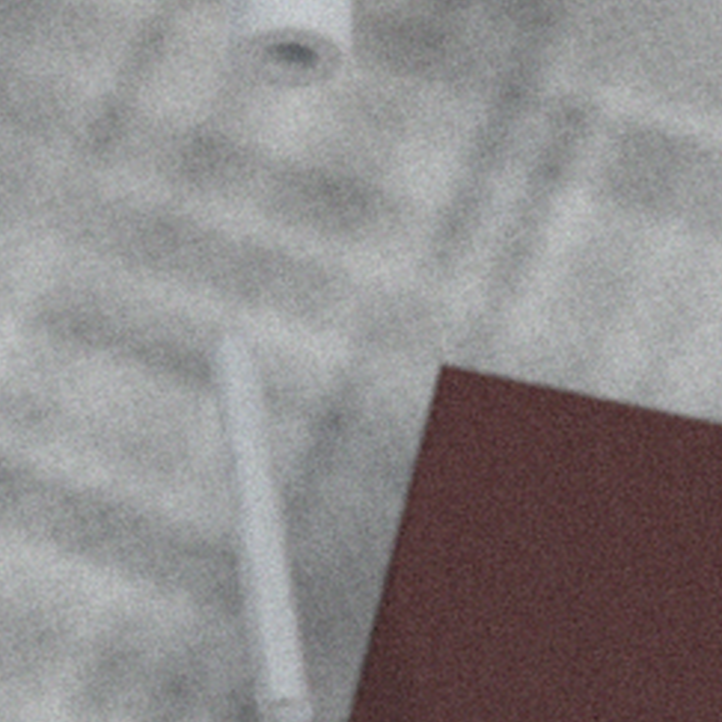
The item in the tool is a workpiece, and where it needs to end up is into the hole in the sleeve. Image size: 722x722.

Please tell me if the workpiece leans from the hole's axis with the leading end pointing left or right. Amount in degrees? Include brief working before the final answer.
Leading end at x=231, y=343
20 mm back along its center line: x=274, y=630
If it were straight, that would be at x=222, y=636
The difference has a component of 51.8 px right
At about 16.4 px/mm, that's 51.8 / 16.4 = 3.2 mm
Its tail end leans asin(3.2 / 20) = 9° that way, so its leading end points left
Answer: 9° left
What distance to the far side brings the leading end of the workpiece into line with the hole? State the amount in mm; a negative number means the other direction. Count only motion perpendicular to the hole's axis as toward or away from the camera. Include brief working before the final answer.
Leading end at x=231, y=343, hole at x=287, y=59
Gap along the axis ≈ 20.1 mm
Pushed straight in, it lands at x=238, y=79
Its miss has a component of 21.6 px to the far side
Scale that way ≈ 7.91 px/mm
Offset = 21.6 / 7.91 = 2.7 mm
Answer: -2.7
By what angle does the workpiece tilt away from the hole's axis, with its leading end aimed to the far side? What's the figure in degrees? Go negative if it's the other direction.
1
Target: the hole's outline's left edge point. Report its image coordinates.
x=257, y=58
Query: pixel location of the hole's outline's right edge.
x=318, y=60
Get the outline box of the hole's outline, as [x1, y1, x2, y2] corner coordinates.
[257, 42, 318, 75]
